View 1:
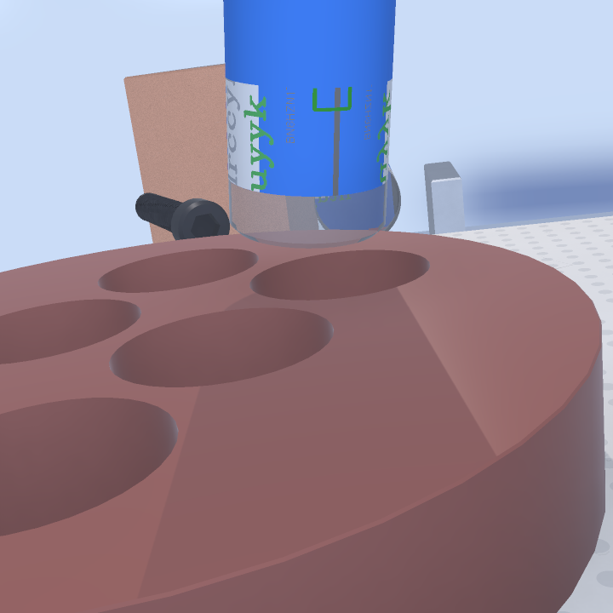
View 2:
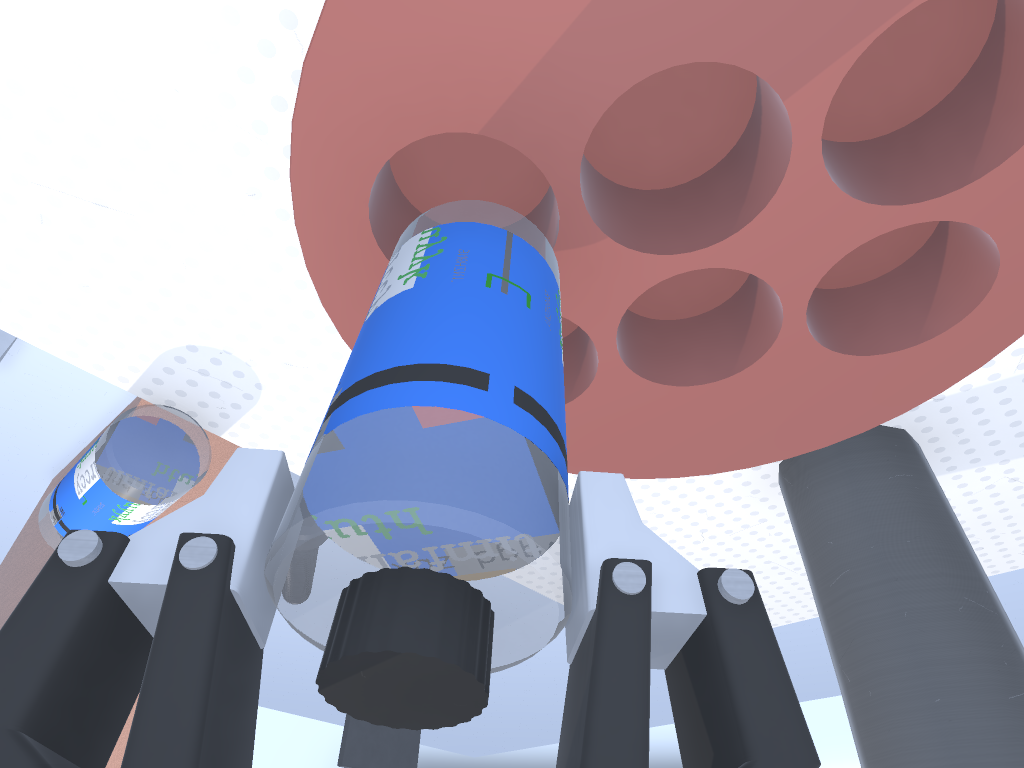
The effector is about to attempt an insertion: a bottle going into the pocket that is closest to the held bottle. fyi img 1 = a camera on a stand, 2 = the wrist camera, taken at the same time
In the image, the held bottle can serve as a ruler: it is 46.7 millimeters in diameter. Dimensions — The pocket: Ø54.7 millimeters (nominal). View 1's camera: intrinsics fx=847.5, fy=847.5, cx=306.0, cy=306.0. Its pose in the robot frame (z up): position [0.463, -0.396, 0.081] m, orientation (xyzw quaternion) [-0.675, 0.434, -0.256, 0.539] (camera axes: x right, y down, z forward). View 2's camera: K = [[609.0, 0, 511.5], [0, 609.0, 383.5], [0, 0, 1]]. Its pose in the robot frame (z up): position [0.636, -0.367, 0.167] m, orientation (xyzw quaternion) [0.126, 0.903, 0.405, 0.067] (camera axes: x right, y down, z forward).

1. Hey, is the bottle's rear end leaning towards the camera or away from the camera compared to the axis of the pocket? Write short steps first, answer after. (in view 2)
If it were straight, the bottle would be seen about 39° from end-on
It's seen about 30° from end-on
Its rear end leans 39 - 30 = 9° towards the camera, so its leading end points away from the camera
Answer: Towards
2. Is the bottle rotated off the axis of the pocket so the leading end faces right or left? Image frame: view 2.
Right
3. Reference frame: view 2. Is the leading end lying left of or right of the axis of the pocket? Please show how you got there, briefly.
Leading end at (476,277), pocket at (464,224)
Gap along the axis ≈ 15.0 mm
Pushed straight in, it lands at (478,245)
Its miss has a component of 16.6 px right
Scale that way ≈ 3.43 px/mm
Offset = 16.6 / 3.43 = 4.8 mm
Answer: Right
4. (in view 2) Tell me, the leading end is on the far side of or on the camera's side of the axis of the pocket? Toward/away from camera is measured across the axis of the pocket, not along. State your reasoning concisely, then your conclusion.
View 2: leading end at (476,277), pocket at (464,224)
View 1: leading end at (307,225), pocket at (339,272)
Let g be the gap along the axis, d the offset away from view 2's camera, and s the offset to the right in view 2
s ≈ 4.8 mm
In view 2 it looks 13.8 mm out along the axis: 0.56 g + 0.83 d - 0.02 s = 13.8
In view 1 it looks 15.2 mm out along the axis: 0.97 g + 0.2 d - 0.15 s = 15.2
Solving: g = 15.1 mm, d = 6.6 mm
Answer: Far side
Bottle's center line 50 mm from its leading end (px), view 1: (309,52)
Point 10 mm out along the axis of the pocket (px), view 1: (335,240)
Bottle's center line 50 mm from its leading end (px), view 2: (456,391)
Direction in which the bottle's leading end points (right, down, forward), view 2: [0.04, -0.63, 0.78]
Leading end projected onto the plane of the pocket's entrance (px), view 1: (313,273)
